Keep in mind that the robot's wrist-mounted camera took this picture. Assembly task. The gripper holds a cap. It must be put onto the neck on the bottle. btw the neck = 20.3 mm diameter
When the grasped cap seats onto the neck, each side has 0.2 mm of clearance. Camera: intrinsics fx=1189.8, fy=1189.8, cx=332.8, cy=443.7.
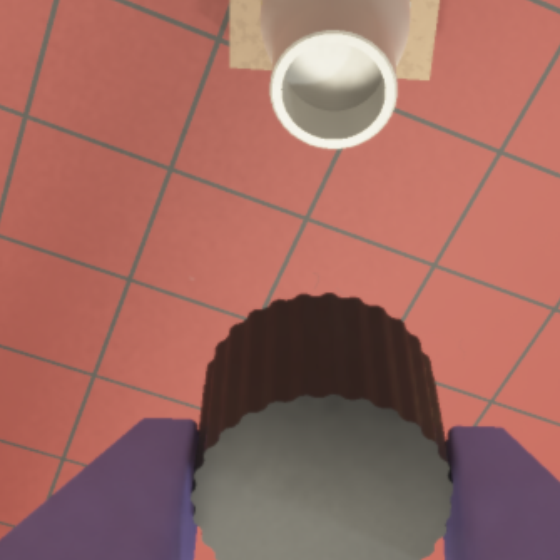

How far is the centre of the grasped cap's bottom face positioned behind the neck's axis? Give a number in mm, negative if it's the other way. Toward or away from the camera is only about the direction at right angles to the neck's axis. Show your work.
Leading end at [319, 394], neck at [333, 92]
Gap along the axis ≈ 72.4 mm
Pushed straight on, it lands at [328, 96]
Its miss has a component of 3.5 px away from the viewer
Scale that way ≈ 5.84 px/mm
Offset = 3.5 / 5.84 = 0.6 mm
Answer: +0.6
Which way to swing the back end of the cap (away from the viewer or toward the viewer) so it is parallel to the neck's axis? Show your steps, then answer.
If it were straight, the cap would be seen about 41° from end-on
It's seen about 33° from end-on
Its back end leans 41 - 33 = 8° toward the viewer, so its leading end points away from the viewer
Answer: Away
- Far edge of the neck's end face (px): [331, 147]
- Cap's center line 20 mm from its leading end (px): [323, 503]
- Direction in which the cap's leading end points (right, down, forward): [-0.03, -0.58, 0.81]
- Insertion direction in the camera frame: [0.01, -0.69, 0.73]
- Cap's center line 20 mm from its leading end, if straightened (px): [315, 522]
